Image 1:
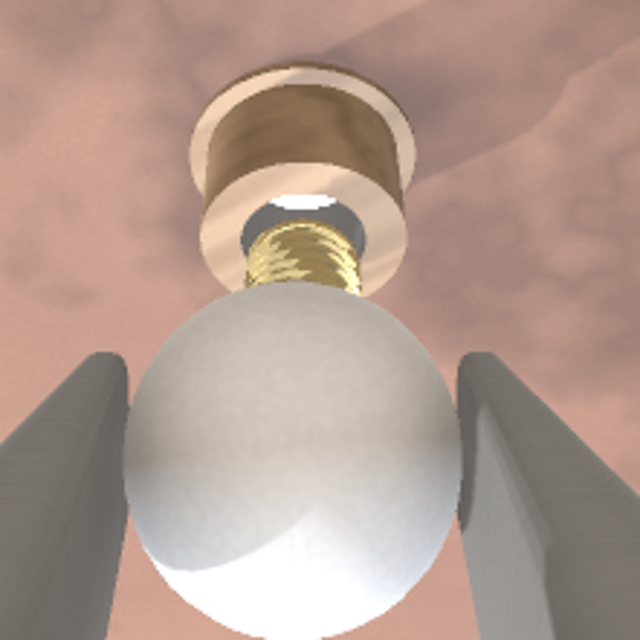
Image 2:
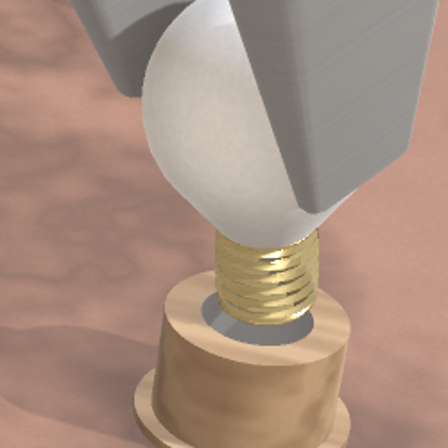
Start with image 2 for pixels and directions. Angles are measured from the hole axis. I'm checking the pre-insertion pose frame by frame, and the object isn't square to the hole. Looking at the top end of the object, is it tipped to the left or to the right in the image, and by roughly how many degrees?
To the left, about 7°
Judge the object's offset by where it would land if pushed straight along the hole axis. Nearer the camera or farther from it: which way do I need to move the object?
Nearer the camera.
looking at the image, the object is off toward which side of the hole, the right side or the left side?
the right side
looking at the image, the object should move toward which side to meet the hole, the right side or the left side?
the left side
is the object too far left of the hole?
no
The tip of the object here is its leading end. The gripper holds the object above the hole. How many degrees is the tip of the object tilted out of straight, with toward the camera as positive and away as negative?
-11°
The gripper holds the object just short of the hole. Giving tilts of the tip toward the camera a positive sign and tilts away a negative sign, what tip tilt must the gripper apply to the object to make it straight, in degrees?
+11°
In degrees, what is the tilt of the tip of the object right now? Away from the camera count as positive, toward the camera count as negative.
+11°
